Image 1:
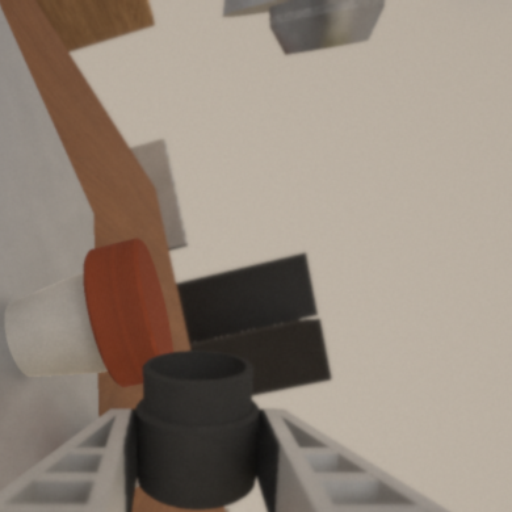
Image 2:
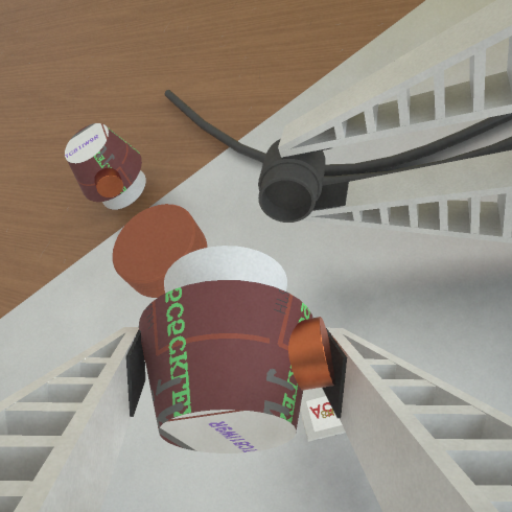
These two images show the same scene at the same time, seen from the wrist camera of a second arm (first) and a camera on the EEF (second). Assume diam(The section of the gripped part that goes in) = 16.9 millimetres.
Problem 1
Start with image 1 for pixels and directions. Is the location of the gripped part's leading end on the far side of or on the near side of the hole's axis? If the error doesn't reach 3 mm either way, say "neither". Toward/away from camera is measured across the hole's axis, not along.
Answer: Far side
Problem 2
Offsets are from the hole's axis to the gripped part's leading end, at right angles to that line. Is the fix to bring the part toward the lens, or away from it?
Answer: Toward the lens, 6.5 mm.
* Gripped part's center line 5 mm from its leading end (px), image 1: (325, 9)
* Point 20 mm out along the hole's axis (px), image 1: (199, 252)
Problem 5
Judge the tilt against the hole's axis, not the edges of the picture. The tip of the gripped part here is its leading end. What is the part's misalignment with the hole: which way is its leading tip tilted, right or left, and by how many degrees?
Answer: Right, 7 degrees
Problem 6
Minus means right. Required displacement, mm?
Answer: 18.9 mm
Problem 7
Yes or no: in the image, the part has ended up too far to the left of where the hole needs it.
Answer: No
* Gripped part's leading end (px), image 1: (325, 47)
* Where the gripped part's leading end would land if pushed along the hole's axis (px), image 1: (300, 358)
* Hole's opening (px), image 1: (197, 364)
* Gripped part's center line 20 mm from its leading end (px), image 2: (225, 332)
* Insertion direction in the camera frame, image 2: [0.24, -0.78, 0.57]
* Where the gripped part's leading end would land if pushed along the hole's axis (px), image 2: (259, 155)
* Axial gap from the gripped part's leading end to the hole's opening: 0.0509 m
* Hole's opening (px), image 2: (286, 201)
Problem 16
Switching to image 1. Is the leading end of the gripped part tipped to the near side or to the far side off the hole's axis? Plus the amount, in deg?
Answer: 12° to the far side
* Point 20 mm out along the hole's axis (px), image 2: (277, 239)
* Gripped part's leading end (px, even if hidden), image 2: (225, 266)
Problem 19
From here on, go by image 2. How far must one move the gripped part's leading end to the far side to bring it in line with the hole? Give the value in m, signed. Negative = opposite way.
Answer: 0.0153
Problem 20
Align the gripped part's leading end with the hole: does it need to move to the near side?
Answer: No
